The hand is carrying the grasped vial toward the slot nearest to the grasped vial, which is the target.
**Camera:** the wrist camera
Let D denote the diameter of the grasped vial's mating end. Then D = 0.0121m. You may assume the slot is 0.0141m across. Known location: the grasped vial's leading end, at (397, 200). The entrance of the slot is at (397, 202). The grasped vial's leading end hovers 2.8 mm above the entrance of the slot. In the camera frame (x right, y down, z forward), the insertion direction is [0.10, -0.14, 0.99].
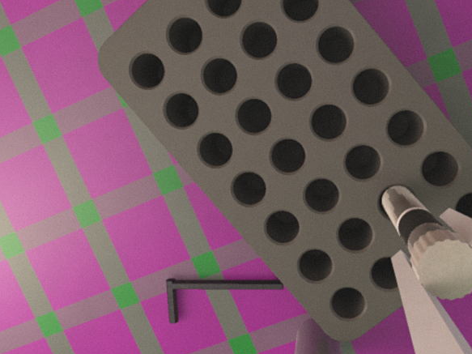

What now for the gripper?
Shift the grasped vial 0.0018 m down in the image. Then push it straight in.

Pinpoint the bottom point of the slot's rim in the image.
(396, 219)

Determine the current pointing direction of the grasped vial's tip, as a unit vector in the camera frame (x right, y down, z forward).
[0.11, -0.14, 0.98]

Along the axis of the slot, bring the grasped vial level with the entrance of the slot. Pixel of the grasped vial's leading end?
(395, 198)
